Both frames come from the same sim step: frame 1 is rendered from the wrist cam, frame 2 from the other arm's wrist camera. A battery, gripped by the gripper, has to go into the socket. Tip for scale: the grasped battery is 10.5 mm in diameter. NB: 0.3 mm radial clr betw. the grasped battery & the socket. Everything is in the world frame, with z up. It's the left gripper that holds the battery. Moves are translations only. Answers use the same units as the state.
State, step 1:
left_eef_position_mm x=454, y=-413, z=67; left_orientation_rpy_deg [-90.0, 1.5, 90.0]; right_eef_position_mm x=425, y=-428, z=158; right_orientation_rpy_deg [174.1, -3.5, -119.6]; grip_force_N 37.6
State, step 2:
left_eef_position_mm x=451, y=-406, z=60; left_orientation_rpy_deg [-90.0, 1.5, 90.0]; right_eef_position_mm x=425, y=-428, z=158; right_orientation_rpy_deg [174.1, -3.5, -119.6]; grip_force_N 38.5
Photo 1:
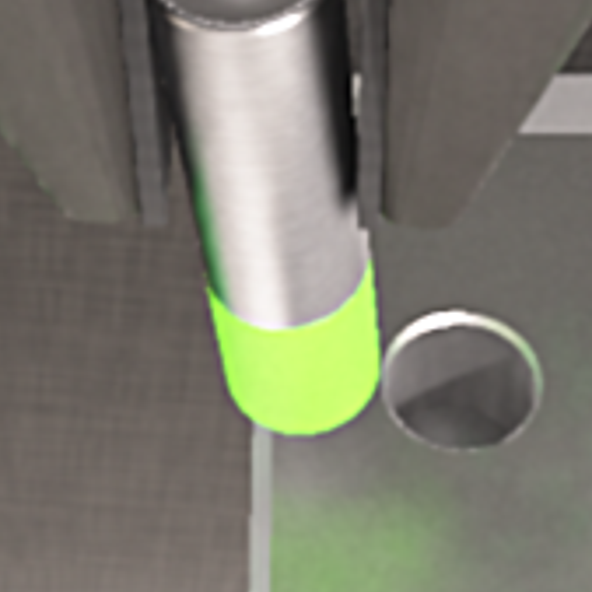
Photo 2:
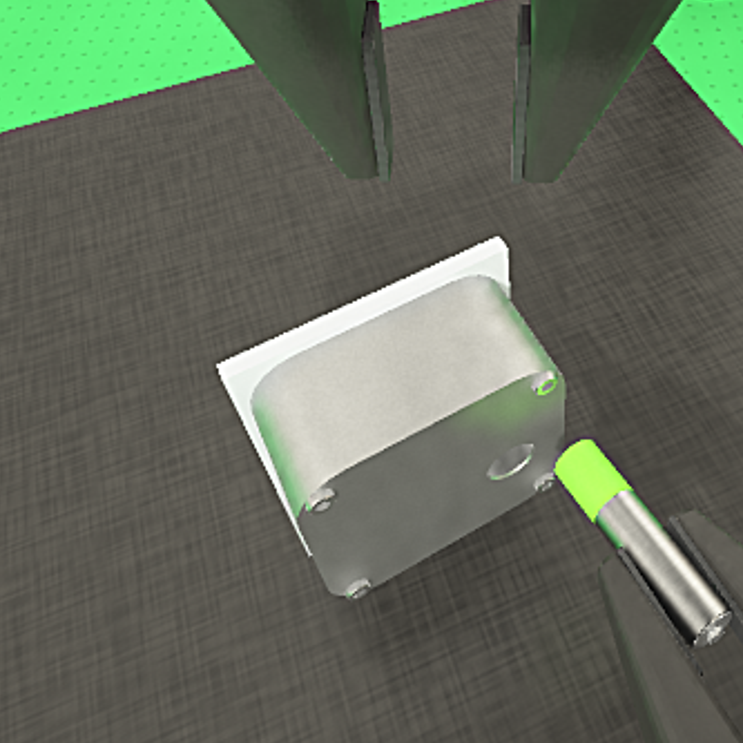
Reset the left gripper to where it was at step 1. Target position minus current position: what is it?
x=3, y=-7, z=7
